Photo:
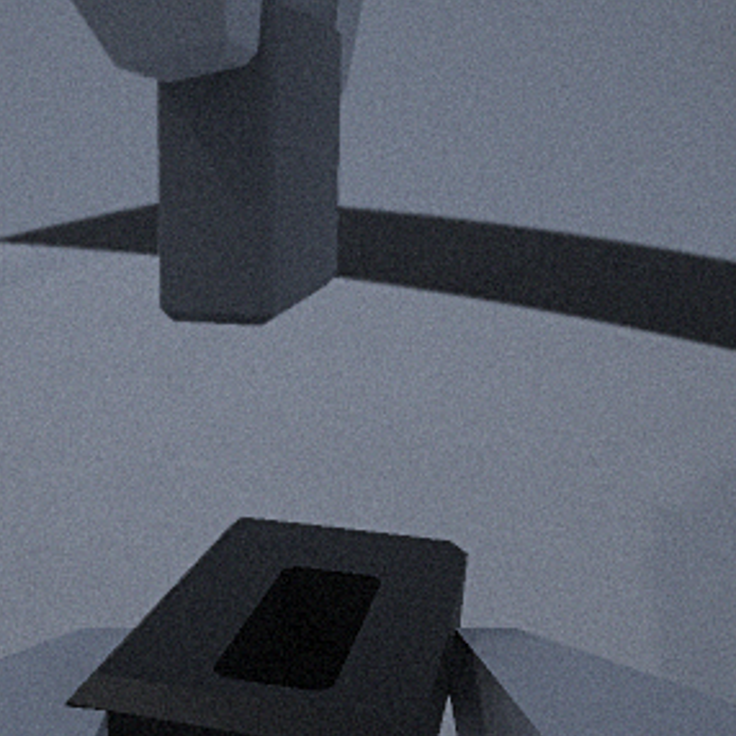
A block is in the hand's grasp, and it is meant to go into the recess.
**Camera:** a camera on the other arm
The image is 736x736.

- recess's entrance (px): (305, 620)
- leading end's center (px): (257, 301)
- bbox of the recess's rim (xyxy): [207, 564, 383, 693]
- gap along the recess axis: 0.0280 m
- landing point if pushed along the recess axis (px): (252, 604)

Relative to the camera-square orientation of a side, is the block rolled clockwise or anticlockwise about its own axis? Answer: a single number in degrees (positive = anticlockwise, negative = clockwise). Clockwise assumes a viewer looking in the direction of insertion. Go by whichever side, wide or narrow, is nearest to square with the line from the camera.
-16

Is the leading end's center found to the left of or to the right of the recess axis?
left

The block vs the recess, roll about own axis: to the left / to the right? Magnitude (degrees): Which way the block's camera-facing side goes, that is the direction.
0 degrees

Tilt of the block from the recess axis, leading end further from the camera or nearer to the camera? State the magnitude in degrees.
further, 3 degrees

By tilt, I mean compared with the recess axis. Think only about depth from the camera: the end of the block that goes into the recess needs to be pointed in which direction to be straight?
Toward the camera

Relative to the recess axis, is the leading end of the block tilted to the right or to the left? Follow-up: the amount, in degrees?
0 degrees

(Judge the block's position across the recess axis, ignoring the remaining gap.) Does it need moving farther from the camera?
No.

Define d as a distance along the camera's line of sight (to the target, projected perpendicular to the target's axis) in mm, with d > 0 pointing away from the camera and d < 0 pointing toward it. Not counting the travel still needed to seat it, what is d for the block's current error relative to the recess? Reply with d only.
3.3
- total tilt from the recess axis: 3 degrees
